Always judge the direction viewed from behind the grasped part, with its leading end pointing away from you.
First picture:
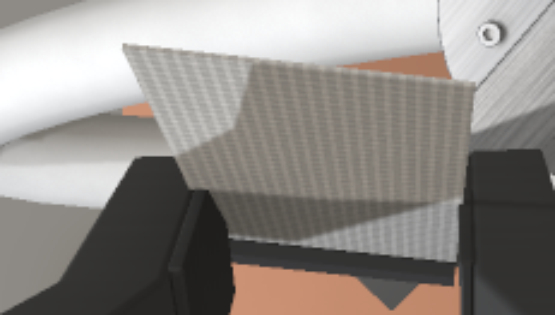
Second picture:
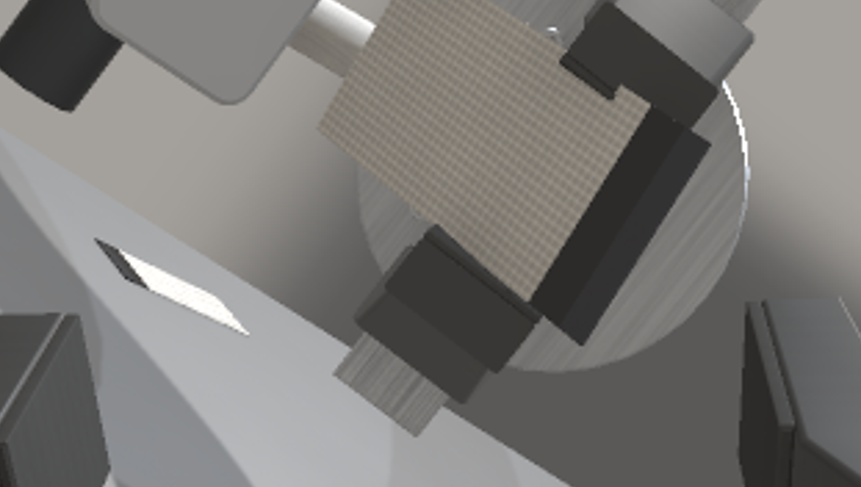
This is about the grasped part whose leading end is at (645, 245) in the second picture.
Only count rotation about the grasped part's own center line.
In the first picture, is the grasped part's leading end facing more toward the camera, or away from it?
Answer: away
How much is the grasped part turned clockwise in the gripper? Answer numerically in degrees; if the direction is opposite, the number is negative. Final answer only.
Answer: +7
